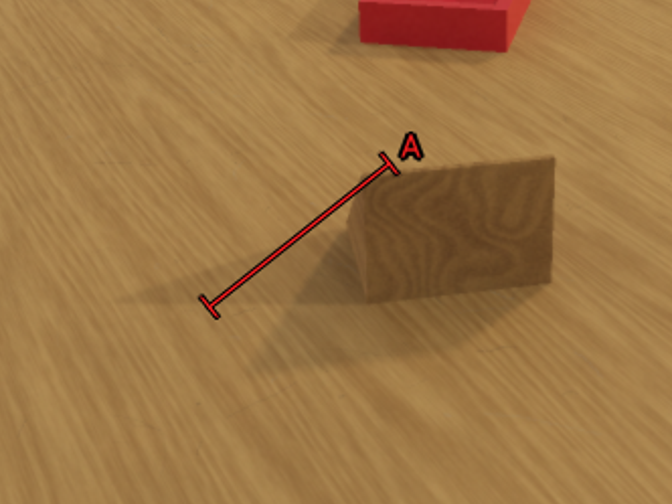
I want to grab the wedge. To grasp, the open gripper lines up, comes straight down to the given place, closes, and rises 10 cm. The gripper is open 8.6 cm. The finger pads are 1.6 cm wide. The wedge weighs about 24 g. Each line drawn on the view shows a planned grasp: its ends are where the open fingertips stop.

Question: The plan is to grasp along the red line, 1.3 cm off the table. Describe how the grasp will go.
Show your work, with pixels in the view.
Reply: Open fingertips: (209, 307) and (389, 163)
Way in: clear.
The fingers overlap it by 0.5 cm from their tips.
They meet a corner or a slope.
That's too steep for friction to hold.
Answer: It slips out of the fingers as they lift.
